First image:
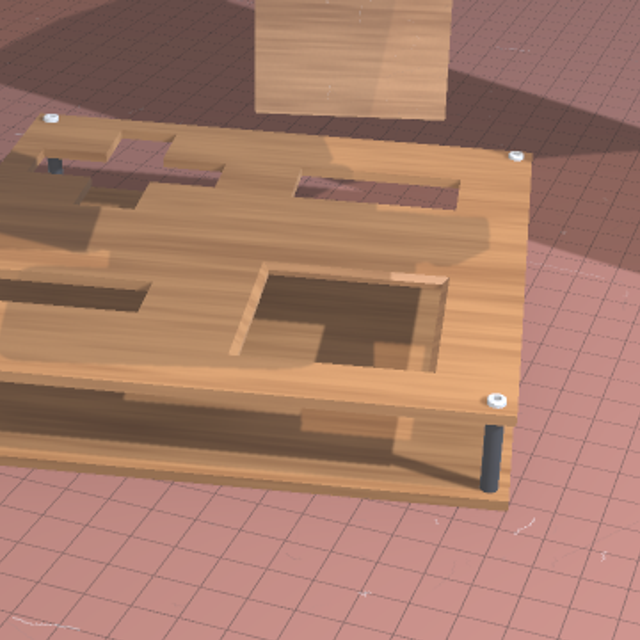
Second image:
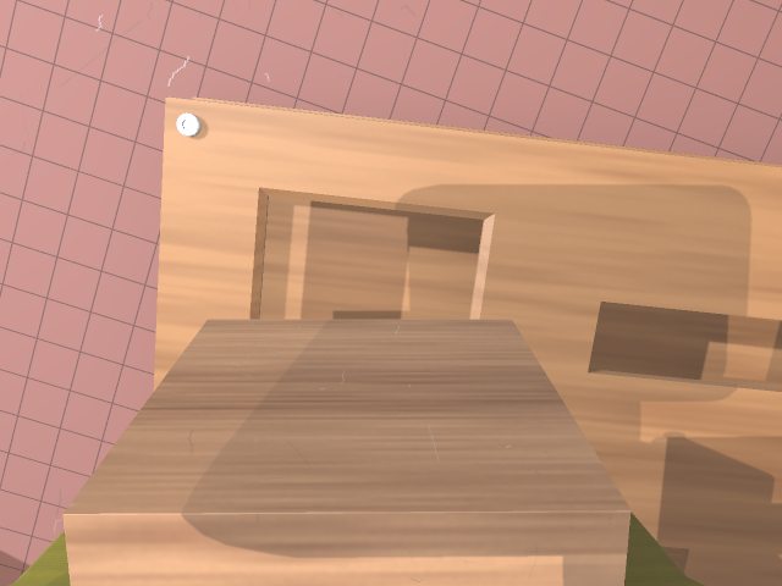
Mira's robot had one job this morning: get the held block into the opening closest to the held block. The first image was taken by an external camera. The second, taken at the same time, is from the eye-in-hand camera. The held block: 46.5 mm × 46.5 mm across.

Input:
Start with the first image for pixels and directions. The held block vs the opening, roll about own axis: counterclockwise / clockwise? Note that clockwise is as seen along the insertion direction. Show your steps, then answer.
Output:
Across its leading end, its midline runs from (261, 79) to (441, 86)
Matched to the opening, that would run from (262, 75) to (441, 90)
So it's rolled about 6° counterclockwise
So: Counterclockwise
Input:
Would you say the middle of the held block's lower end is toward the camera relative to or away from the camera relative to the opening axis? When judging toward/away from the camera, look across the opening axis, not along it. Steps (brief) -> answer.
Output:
The first image: leading end at (351, 83), opening at (344, 314)
The second image: leading end at (360, 457), opening at (365, 313)
Let g be the gap along the axis, d the offset away from the first image's camera, and s the offset to the right in the first image
s ≈ 0.2 mm
In the first image it looks 59.6 mm out along the axis: 0.88 g + 0.48 d = 59.6
In the second image it looks 23.2 mm out along the axis: 0.27 g + 0.96 d + 0.04 s = 23.2
Solving: g = 64.4 mm, d = 6.0 mm
So: Away
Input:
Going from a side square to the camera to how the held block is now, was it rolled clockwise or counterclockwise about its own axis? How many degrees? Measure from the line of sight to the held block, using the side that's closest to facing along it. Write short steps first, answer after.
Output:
Across its leading end, its midline runs from (261, 79) to (441, 86)
Square to the camera, that would run from (261, 79) to (441, 86)
So it's rolled about 0°
So: 0°
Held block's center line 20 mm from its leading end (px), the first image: (353, 6)
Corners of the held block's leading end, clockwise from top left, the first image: (266, 48), (438, 55), (444, 120), (255, 113)
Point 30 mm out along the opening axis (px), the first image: (347, 215)
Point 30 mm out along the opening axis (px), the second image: (364, 354)
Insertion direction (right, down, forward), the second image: [-0.02, -0.25, 0.97]
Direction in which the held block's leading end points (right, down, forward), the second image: [-0.02, -0.25, 0.97]
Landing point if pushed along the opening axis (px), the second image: (365, 336)
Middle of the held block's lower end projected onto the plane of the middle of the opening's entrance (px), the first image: (345, 304)
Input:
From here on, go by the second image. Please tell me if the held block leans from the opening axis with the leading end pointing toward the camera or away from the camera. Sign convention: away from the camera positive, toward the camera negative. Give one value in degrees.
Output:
0
